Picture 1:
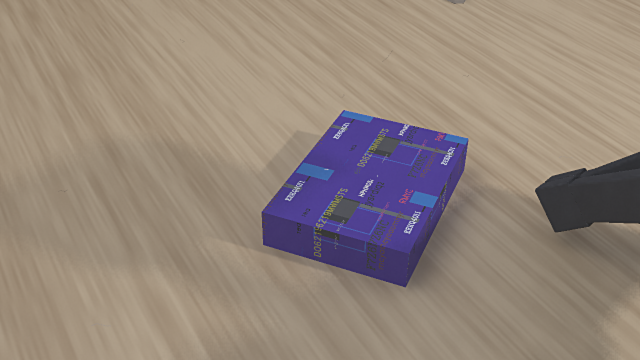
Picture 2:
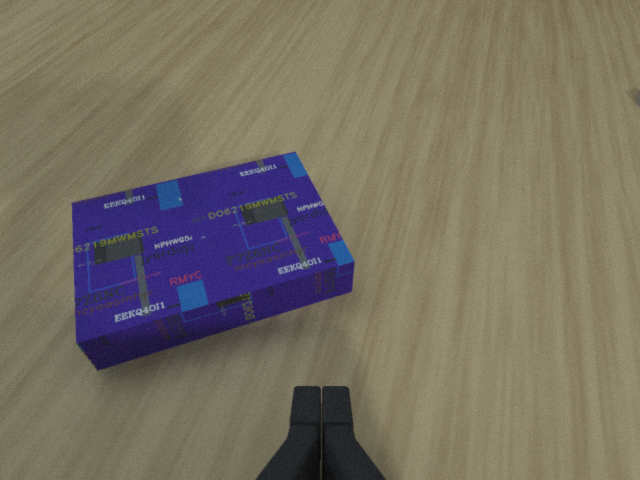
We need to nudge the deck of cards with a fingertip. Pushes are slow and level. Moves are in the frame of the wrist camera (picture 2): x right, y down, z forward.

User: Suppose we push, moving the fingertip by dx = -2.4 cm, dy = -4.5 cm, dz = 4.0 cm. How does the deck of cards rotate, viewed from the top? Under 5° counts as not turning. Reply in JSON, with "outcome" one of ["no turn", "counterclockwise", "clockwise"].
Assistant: {"outcome": "counterclockwise"}

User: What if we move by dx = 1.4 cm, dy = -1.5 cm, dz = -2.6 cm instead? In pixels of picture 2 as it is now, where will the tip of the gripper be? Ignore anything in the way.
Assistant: (380, 399)

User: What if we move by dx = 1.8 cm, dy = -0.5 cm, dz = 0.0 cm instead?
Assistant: (381, 403)
